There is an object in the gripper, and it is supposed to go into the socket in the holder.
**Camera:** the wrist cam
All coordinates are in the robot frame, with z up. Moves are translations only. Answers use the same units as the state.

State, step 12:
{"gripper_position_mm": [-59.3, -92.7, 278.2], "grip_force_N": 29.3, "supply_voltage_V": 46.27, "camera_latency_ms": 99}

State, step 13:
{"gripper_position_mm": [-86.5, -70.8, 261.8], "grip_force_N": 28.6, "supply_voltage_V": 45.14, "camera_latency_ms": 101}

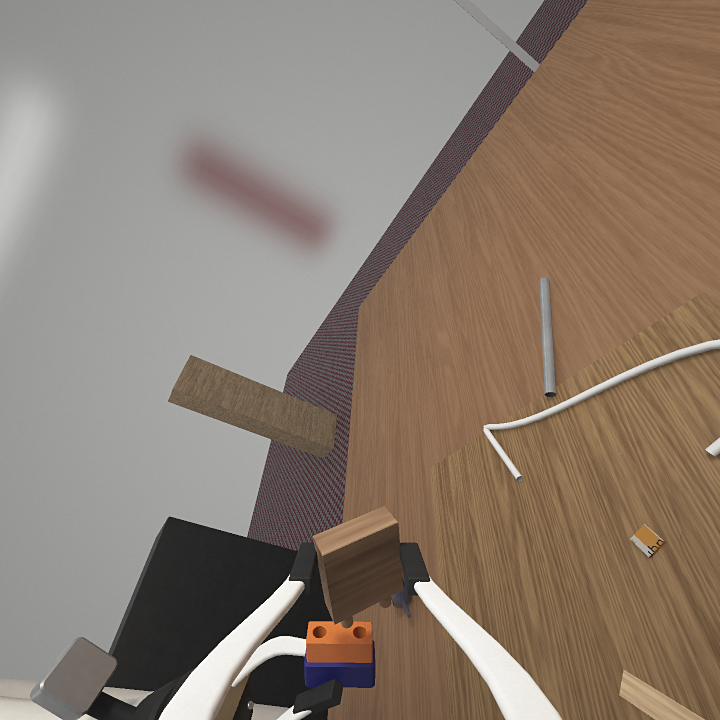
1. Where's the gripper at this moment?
[-86.5, -70.8, 261.8]

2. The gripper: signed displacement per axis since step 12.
[-27.2, 21.9, -16.4]

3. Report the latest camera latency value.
101 ms

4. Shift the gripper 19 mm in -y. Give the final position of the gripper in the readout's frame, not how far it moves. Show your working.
Now at [-86.5, -70.8, 261.8]
Move by [0.0, -19.0, 0.0]
x: -86.5 + 0.0 = -86.5
y: -70.8 - 19.0 = -89.8
z: 261.8 + 0.0 = 261.8
Final answer: [-86.5, -89.8, 261.8]
